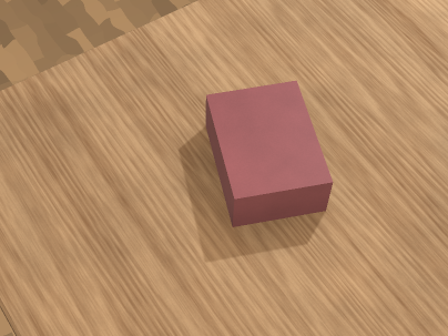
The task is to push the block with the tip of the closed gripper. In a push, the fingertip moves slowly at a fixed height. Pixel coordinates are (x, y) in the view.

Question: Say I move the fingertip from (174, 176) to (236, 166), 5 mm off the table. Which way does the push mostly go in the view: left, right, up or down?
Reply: right

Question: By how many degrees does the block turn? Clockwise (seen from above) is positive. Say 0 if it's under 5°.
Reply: 0
